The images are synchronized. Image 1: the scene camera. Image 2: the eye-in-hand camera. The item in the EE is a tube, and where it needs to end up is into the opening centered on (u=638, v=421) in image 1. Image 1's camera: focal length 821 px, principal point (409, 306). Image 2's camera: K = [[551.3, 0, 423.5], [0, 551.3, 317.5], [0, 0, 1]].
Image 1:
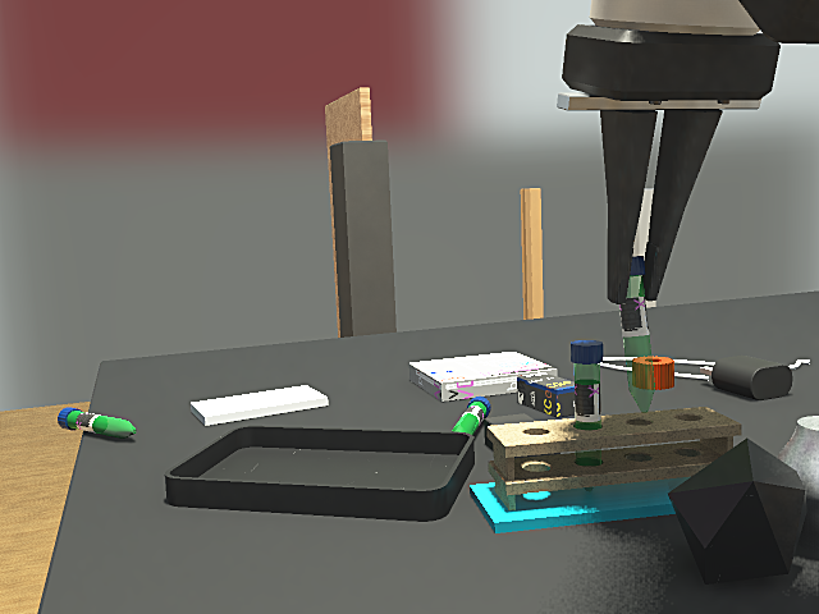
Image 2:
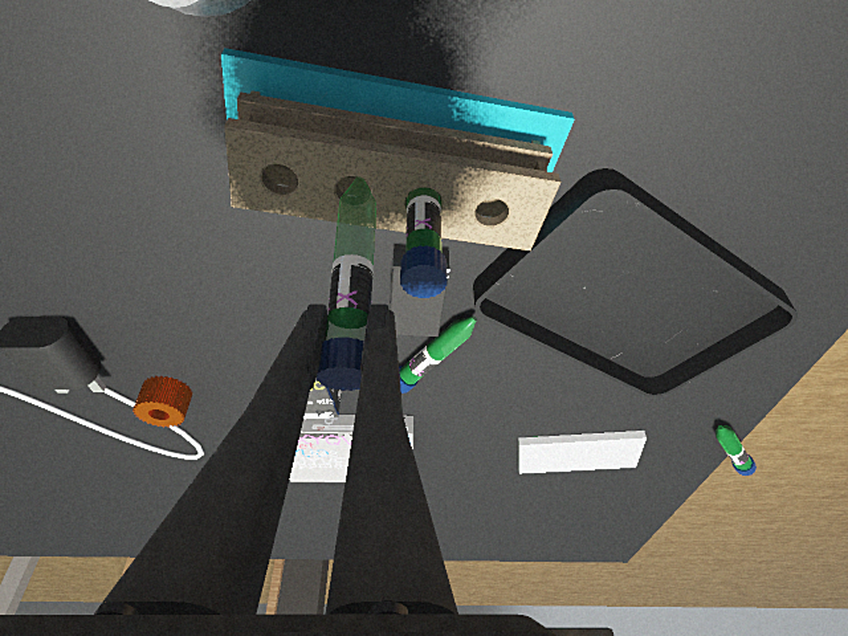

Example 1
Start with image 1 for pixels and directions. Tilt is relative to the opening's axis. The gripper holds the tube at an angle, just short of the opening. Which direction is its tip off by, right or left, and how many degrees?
Right, 6 degrees
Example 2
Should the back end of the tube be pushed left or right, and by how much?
Right, 6°
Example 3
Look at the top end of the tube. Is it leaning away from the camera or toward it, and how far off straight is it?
Away from the camera, 8 degrees
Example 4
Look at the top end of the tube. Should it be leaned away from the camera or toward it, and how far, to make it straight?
Toward the camera, 8 degrees
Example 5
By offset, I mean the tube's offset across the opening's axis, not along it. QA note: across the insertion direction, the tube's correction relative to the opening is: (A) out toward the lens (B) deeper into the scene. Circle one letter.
B
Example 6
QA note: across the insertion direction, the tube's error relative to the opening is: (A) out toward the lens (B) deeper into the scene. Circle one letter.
A
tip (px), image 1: (644, 412)
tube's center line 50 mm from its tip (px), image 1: (632, 305)
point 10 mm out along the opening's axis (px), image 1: (638, 401)
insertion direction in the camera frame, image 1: [0.04, 0.99, 0.14]
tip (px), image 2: (360, 179)
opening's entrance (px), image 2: (353, 192)
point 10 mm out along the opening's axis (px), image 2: (350, 209)
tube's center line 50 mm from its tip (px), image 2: (349, 307)
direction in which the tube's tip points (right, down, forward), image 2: [0.00, -0.86, 0.51]
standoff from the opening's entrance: 7.7 mm
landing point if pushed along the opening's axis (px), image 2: (361, 166)
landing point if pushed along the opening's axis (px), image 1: (644, 428)
